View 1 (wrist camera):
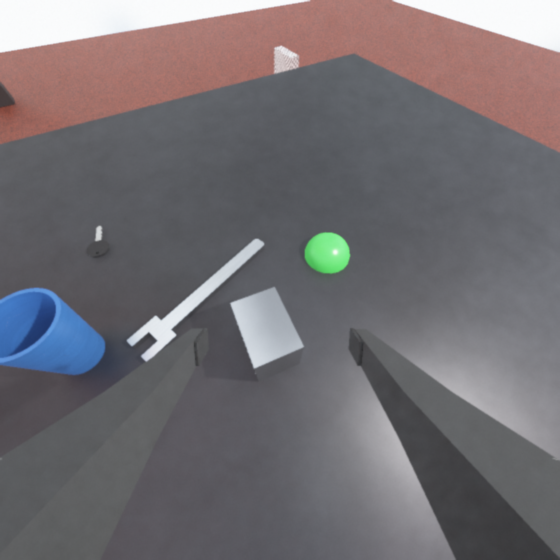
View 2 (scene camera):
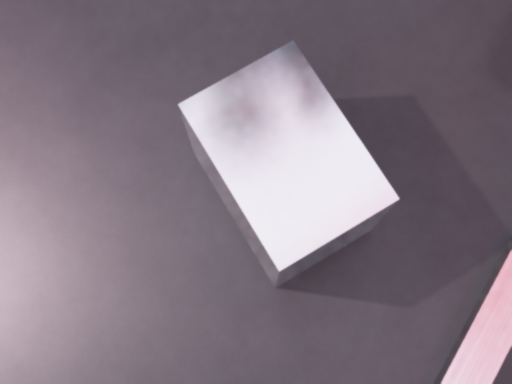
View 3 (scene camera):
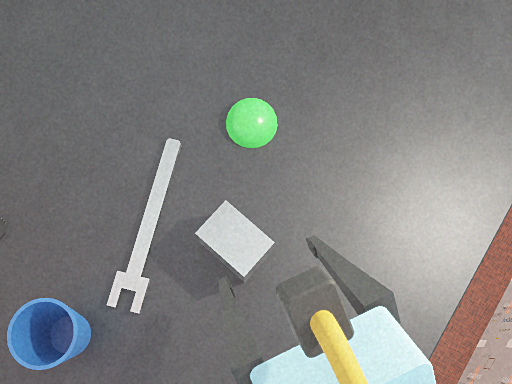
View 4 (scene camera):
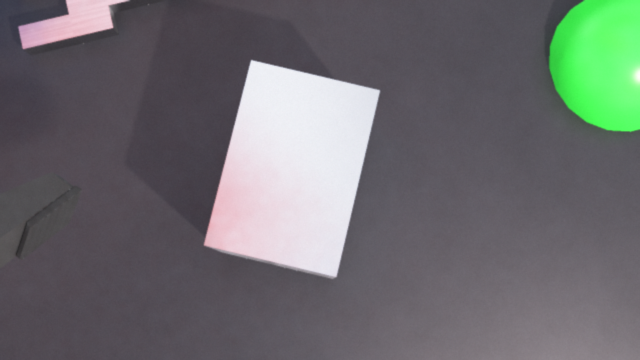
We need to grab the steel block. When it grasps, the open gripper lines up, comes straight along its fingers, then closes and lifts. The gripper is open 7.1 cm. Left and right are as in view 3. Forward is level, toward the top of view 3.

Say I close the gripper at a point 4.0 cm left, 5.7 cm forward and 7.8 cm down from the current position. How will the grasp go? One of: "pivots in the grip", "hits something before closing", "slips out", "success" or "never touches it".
never touches it
